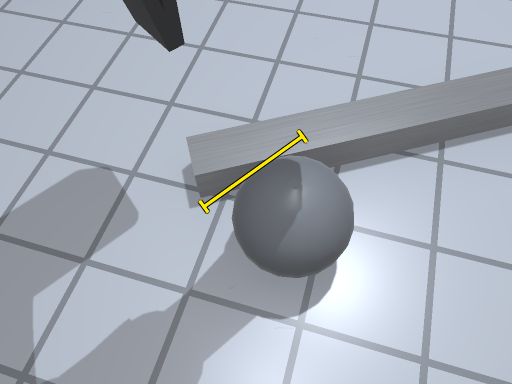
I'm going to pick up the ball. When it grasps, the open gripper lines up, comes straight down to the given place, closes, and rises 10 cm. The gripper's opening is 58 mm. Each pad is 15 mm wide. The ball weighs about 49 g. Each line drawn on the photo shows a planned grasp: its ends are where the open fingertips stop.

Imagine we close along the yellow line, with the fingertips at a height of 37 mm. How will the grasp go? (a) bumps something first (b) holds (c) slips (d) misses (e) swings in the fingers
c
